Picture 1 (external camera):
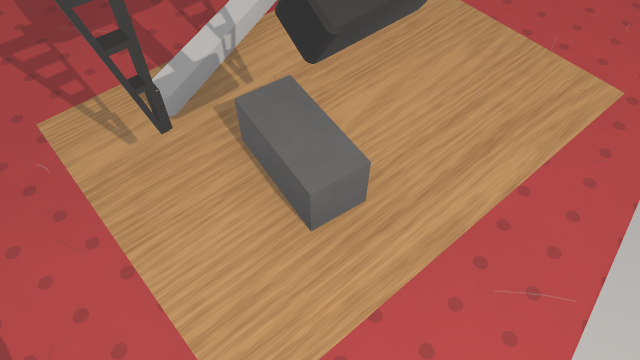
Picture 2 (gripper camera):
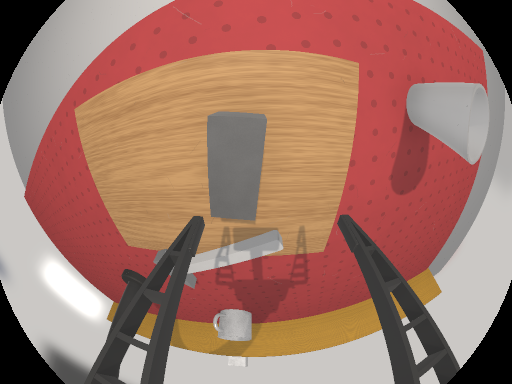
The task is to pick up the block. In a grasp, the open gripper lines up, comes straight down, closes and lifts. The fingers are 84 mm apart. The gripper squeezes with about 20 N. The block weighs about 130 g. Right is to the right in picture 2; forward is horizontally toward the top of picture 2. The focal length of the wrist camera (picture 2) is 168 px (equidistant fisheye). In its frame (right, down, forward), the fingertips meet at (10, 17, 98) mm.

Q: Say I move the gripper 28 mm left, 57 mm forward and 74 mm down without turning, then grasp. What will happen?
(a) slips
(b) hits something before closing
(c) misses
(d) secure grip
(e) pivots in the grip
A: a

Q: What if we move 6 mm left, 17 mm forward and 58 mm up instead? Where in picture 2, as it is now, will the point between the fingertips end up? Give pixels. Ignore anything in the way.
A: (272, 308)

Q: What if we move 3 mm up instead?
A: (274, 224)

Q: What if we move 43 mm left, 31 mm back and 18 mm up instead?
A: (206, 273)

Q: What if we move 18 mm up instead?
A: (276, 244)

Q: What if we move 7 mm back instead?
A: (273, 230)

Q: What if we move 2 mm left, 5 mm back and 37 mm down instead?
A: (267, 194)

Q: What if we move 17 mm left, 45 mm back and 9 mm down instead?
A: (247, 254)
